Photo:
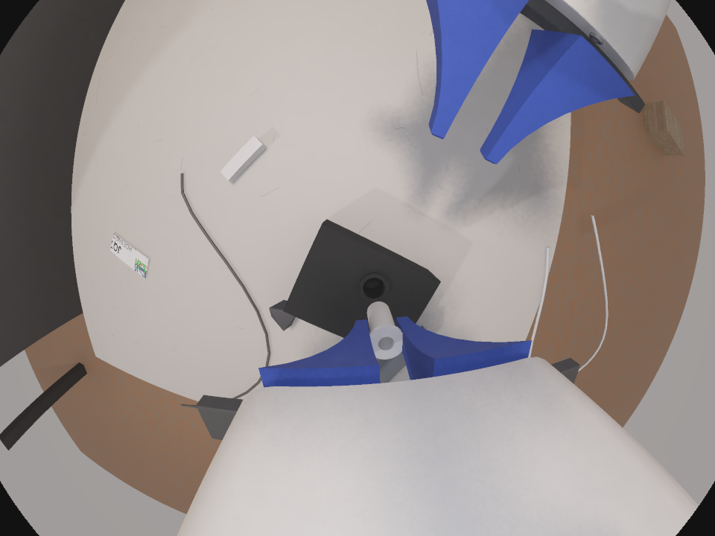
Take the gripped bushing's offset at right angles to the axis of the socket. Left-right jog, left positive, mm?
-1.0 mm
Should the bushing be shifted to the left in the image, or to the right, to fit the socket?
It should be shifted to the right.
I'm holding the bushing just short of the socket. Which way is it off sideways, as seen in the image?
Left.
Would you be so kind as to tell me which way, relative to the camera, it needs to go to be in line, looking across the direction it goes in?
Toward the camera
